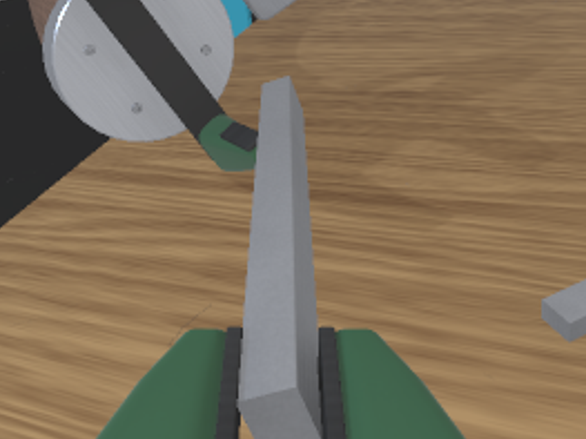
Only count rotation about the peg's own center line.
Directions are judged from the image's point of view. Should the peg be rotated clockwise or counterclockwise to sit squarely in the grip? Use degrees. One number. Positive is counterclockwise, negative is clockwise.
-19.4
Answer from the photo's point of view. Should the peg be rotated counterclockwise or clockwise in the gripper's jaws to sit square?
clockwise
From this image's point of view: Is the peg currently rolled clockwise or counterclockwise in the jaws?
counterclockwise
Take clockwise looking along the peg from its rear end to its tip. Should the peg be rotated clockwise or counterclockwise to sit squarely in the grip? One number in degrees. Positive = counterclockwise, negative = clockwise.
-19.4
